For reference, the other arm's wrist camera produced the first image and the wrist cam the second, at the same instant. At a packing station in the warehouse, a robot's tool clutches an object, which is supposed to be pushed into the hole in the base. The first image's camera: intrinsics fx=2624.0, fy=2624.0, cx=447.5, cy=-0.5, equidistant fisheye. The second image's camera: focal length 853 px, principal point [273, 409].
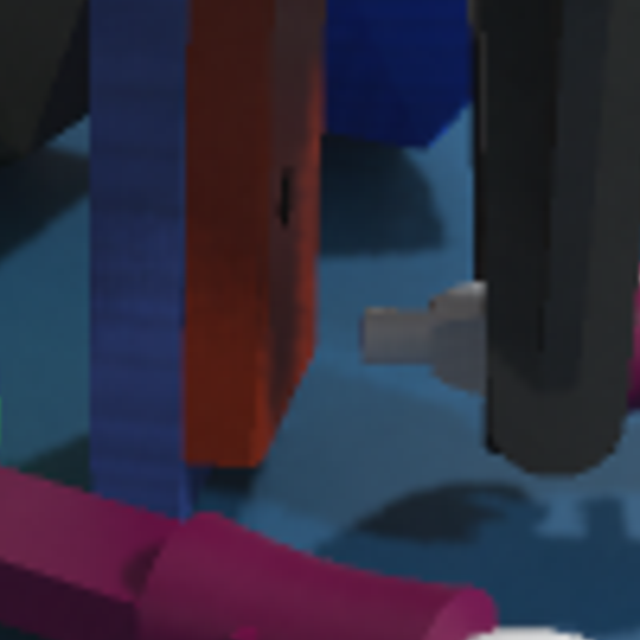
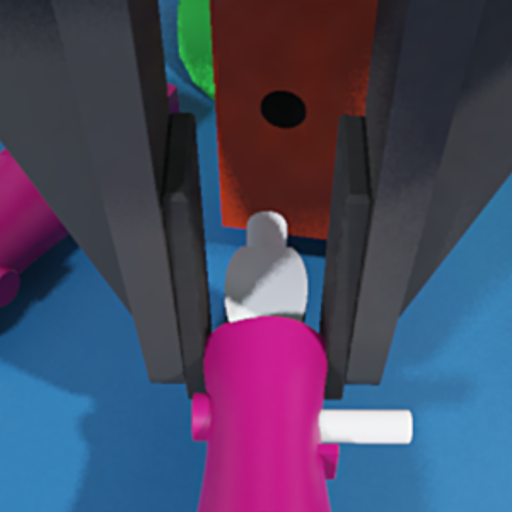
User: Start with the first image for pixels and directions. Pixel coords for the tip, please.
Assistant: [363, 336]
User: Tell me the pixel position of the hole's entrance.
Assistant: [285, 197]
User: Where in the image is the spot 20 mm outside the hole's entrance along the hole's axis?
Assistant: [526, 216]
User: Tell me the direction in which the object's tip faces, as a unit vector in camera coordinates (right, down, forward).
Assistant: [-1.00, -0.01, -0.04]
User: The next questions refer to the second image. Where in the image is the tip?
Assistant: [266, 224]
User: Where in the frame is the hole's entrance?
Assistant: [283, 109]
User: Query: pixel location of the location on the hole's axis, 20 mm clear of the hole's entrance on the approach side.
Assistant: [253, 243]
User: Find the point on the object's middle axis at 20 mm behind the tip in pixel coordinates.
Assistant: [265, 361]
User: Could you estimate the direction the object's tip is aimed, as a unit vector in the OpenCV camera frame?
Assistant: [0.00, -0.85, 0.52]
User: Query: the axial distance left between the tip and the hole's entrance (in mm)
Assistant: 7
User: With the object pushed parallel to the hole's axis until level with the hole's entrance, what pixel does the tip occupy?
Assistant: [275, 183]
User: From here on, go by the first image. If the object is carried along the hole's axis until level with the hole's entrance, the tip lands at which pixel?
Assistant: [281, 329]
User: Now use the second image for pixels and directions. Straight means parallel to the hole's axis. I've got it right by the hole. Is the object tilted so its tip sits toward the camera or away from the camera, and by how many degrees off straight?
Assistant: Tip away from the camera, 2.4°
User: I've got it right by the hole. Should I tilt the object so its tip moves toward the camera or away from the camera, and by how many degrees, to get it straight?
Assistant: Tip toward the camera, 2.4°
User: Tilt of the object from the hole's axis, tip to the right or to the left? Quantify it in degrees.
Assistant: 8.7° left
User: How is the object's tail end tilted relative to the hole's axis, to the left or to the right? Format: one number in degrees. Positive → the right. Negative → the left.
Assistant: 8.7
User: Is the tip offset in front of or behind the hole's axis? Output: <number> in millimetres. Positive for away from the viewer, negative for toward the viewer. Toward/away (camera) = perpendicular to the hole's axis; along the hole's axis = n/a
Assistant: 11
